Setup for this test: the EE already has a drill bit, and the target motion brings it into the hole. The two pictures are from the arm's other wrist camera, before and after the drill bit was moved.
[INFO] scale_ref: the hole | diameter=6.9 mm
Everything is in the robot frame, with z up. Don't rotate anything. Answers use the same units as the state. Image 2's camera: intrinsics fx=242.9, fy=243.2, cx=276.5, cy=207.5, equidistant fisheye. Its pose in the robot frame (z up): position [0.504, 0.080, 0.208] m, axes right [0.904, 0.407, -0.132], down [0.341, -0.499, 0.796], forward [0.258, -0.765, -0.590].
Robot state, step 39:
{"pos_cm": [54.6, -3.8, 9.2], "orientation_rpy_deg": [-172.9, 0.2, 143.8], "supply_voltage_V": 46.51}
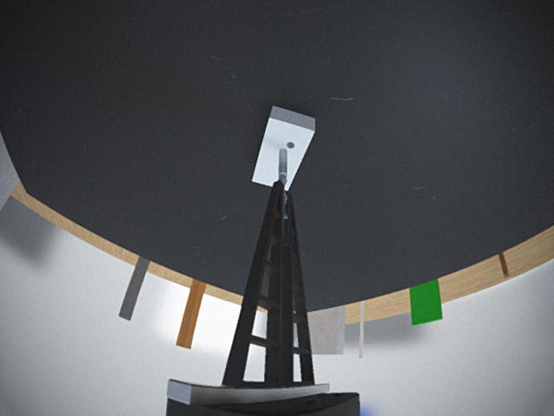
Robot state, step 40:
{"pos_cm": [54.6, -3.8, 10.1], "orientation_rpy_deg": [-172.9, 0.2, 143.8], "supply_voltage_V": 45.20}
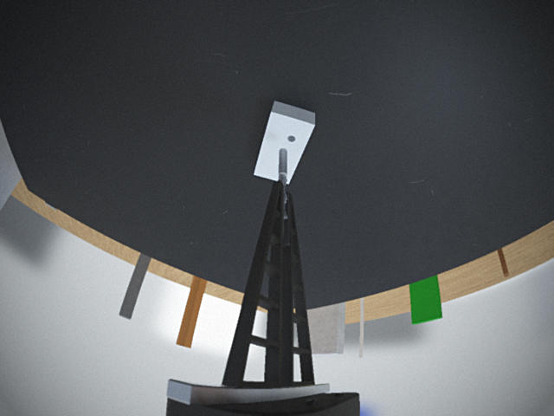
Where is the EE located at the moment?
[54.6, -3.8, 10.1]

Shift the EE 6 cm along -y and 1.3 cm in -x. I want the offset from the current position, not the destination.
[-1.3, -6.0, 0.0]
